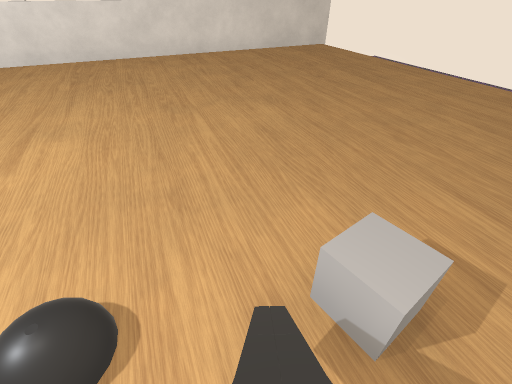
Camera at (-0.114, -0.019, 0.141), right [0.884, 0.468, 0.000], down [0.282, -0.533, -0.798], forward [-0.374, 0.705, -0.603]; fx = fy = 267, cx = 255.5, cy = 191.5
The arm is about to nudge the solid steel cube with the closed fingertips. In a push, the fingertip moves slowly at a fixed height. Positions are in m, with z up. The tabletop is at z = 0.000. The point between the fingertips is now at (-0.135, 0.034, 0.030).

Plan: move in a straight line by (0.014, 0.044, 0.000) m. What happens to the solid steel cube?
It slides, and turns clockwise by about 20° (seen from above).

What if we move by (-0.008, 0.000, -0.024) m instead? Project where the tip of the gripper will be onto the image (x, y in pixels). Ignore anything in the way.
(253, 340)

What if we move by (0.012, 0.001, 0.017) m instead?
(301, 311)

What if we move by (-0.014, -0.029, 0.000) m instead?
(199, 373)
